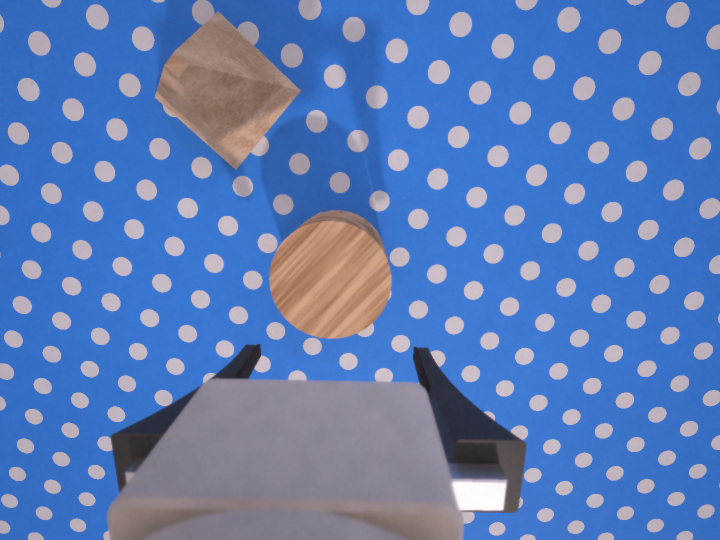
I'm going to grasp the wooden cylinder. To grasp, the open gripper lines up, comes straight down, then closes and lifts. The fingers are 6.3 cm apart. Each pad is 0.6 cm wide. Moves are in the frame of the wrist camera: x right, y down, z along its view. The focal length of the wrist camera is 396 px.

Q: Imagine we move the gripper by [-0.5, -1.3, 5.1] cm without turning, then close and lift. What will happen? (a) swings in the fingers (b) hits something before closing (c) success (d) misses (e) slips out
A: e

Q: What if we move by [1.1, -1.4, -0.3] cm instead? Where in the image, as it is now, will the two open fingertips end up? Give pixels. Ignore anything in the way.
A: [287, 317] and [442, 320]

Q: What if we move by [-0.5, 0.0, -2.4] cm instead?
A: [229, 363] and [407, 366]

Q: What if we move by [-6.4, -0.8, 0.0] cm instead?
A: [106, 330] and [258, 333]

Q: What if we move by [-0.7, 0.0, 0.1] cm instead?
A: [245, 349] and [396, 352]

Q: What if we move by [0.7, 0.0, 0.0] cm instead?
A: [278, 350] and [430, 352]

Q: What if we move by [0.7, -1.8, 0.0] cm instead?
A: [276, 305] and [429, 308]

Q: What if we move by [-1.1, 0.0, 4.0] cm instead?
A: [258, 334] and [381, 336]

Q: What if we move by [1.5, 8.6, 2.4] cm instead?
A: [306, 520] and [439, 523]
